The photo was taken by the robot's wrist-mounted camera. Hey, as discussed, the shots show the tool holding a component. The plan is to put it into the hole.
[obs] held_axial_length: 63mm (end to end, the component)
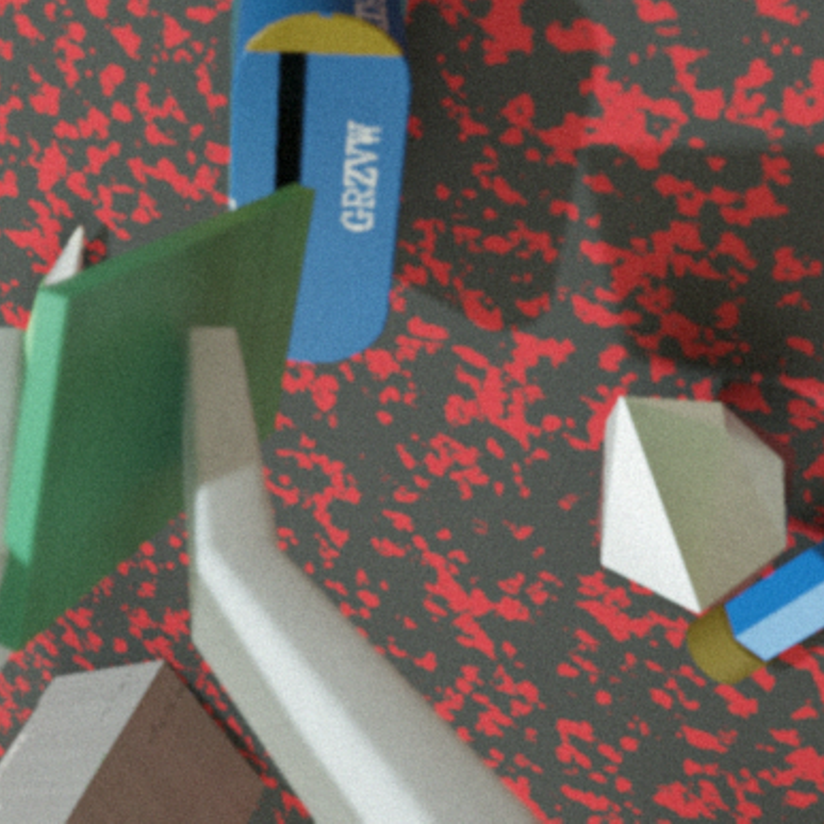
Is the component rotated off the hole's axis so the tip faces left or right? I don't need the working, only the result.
right

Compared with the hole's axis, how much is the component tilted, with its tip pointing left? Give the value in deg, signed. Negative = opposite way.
-20

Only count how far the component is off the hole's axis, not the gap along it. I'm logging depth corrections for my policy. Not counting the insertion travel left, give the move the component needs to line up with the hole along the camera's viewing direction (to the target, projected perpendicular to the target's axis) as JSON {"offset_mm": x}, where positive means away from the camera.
{"offset_mm": -13.1}

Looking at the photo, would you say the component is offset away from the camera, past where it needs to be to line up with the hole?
Yes

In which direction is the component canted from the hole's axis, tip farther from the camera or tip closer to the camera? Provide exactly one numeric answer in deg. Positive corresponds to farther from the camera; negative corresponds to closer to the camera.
27

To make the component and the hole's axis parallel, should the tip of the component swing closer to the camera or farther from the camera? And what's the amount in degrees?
27° closer

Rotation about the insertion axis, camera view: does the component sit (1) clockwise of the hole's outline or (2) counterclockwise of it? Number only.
1

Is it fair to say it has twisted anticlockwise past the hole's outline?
No

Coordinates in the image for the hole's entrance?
(288, 158)

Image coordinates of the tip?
(285, 308)

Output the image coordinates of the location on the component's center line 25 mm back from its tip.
(206, 358)

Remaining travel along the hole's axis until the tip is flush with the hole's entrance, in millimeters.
15.1 mm

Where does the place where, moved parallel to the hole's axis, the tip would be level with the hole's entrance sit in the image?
(286, 234)
